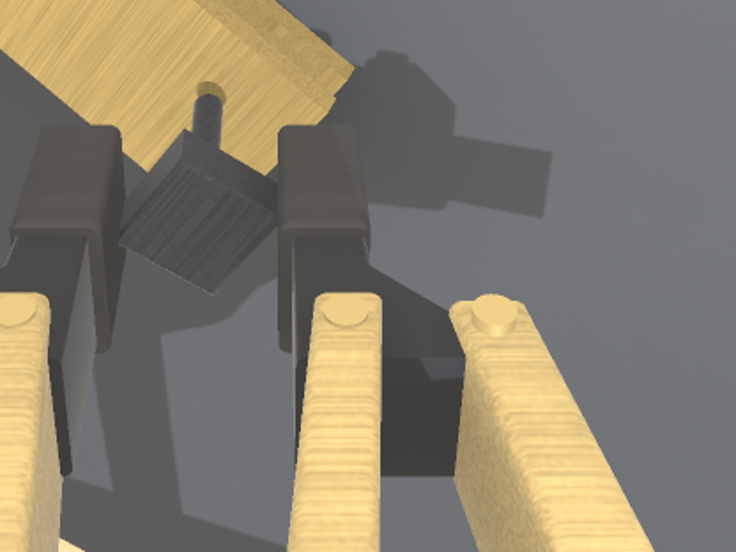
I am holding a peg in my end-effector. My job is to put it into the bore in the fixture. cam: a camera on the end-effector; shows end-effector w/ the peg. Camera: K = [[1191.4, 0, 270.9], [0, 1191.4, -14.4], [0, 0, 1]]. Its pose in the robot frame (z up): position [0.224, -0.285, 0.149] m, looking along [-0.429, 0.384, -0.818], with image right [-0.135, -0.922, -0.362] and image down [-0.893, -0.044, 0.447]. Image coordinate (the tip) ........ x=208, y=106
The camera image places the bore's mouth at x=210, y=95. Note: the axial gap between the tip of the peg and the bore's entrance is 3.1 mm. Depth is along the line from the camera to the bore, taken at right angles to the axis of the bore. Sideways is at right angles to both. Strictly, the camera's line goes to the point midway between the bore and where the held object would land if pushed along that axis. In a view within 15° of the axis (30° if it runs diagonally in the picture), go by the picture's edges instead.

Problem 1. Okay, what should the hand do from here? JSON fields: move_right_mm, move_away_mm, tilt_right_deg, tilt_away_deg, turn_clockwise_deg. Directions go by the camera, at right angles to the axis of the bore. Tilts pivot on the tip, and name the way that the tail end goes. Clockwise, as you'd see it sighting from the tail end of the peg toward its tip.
{"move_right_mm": -0.7, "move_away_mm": 0.7, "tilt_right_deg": -17, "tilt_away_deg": 13, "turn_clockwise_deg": 0}
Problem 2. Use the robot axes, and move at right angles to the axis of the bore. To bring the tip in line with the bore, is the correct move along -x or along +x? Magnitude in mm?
-x, 0.1 mm
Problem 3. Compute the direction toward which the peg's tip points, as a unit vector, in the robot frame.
[0.02, 0.36, -0.93]
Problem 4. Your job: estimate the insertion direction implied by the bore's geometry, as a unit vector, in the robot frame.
[0.00, 0.00, -1.00]
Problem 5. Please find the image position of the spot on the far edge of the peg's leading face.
x=201, y=117
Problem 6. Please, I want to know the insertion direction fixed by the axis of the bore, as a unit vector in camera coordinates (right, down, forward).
[0.36, -0.45, 0.82]
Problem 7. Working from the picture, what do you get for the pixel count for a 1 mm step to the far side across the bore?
5.0
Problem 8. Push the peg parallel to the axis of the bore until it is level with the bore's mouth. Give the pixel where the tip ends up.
x=216, y=95
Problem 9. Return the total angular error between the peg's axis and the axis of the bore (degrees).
21°
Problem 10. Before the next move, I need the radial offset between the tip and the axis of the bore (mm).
1.0 mm
